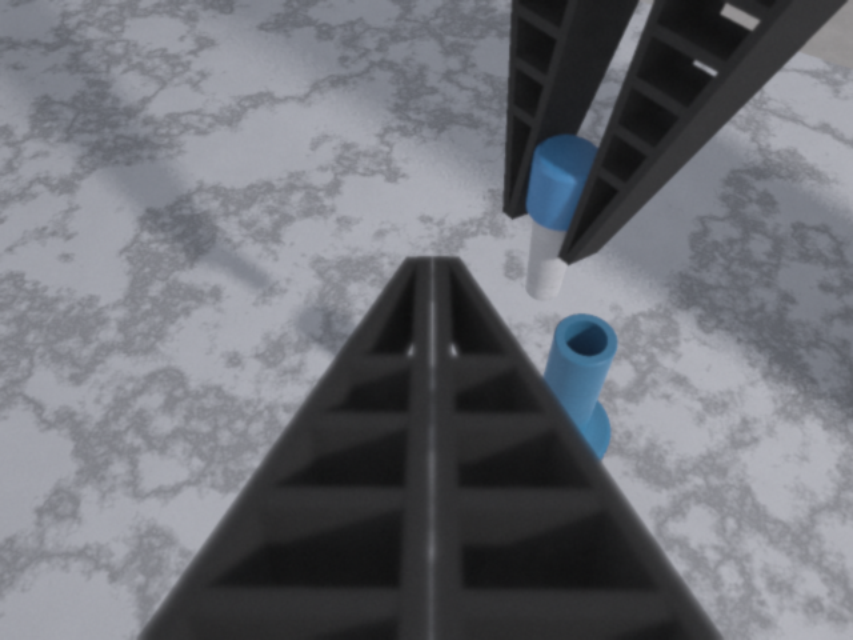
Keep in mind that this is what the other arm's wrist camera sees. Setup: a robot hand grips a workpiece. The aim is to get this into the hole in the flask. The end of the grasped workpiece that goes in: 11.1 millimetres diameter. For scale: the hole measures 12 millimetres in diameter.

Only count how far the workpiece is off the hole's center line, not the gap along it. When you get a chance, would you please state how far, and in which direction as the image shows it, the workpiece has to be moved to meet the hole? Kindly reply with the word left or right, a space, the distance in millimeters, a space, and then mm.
right 14.9 mm
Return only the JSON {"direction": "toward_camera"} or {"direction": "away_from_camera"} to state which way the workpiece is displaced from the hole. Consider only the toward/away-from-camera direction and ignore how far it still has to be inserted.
{"direction": "away_from_camera"}
